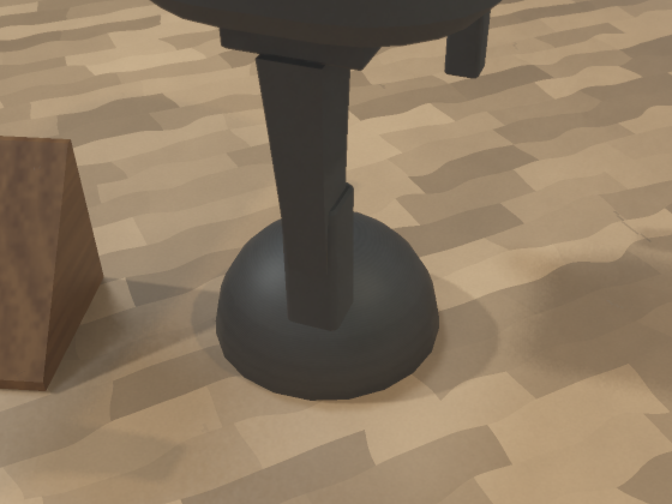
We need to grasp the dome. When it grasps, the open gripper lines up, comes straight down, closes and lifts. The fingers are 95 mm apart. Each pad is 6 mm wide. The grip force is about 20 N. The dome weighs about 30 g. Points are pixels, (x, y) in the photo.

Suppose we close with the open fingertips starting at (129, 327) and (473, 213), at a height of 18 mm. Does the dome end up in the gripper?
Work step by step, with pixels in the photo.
Way in: clear.
The fingers overlap it by 11 mm from their tips.
They meet a corner or a slope.
That's too steep for friction to hold.
Answer: No.
